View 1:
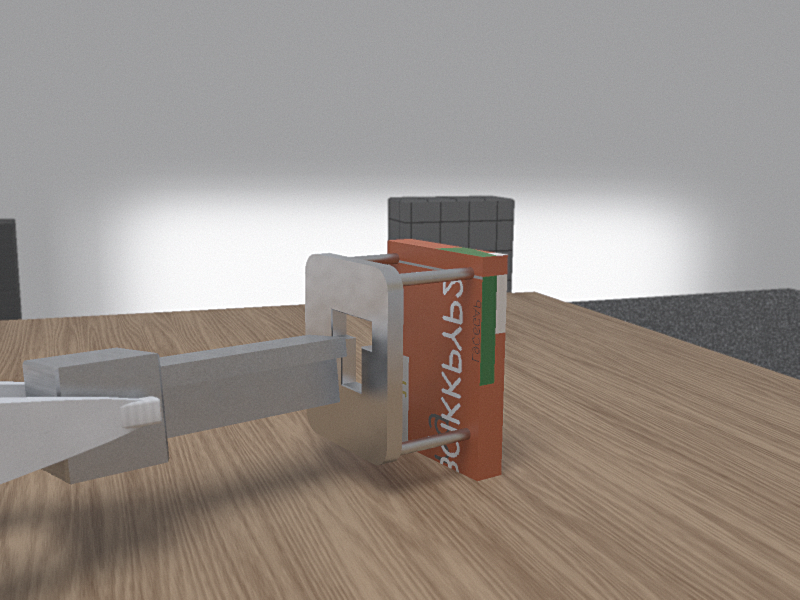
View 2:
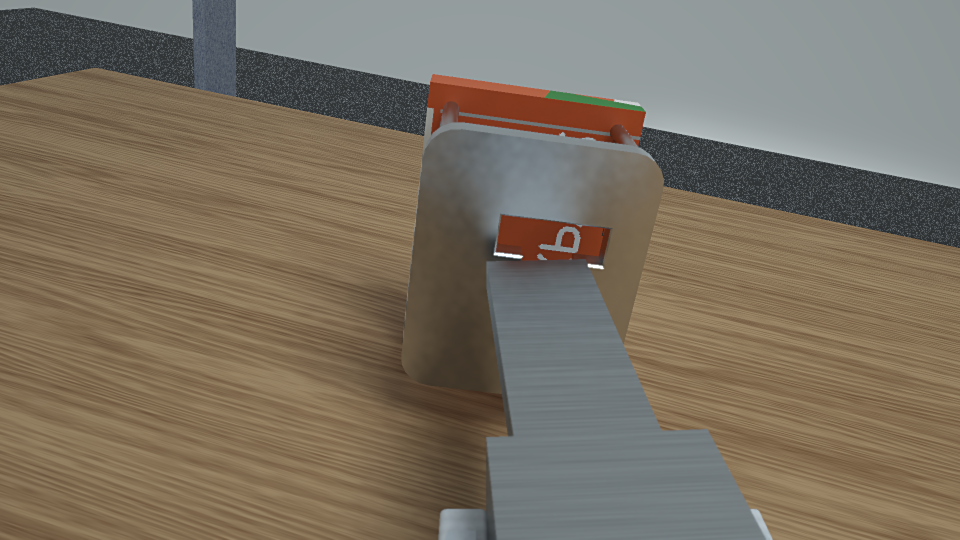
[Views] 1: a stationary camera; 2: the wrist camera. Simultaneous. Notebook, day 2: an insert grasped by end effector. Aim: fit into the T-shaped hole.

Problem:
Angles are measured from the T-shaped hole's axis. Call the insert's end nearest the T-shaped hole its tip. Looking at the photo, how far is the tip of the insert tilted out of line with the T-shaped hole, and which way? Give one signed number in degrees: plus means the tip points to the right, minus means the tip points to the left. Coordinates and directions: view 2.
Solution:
-3°
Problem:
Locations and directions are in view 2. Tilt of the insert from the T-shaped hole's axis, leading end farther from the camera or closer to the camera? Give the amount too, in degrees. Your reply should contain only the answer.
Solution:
closer, 1°
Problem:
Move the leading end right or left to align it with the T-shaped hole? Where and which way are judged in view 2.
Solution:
right
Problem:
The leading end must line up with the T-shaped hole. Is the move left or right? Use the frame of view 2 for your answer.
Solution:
right
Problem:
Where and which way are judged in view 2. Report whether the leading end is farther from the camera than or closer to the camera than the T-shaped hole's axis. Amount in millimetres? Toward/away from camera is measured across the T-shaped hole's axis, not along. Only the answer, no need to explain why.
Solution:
farther, 4.9 mm
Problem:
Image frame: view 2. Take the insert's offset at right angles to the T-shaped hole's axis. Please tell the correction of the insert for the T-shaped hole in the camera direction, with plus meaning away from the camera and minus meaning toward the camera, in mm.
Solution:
-4.9 mm
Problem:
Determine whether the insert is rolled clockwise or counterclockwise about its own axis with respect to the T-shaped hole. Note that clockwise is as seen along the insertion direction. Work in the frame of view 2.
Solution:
counterclockwise
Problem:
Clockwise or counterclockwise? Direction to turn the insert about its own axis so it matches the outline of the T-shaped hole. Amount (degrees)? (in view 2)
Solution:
clockwise, 8°
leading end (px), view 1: (329, 368)
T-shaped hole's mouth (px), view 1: (350, 352)
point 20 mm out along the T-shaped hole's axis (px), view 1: (307, 358)
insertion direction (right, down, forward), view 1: [0.82, -0.09, 0.56]
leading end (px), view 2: (534, 304)
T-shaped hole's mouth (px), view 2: (546, 272)
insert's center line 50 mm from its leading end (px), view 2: (563, 416)
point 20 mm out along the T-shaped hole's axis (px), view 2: (553, 305)
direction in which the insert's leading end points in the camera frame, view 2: [-0.06, -0.43, 0.90]
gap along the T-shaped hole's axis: 8.2 mm
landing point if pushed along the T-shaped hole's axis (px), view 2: (532, 290)
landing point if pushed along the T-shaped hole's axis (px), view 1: (347, 365)
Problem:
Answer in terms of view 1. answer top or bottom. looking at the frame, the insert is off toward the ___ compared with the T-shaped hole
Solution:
bottom
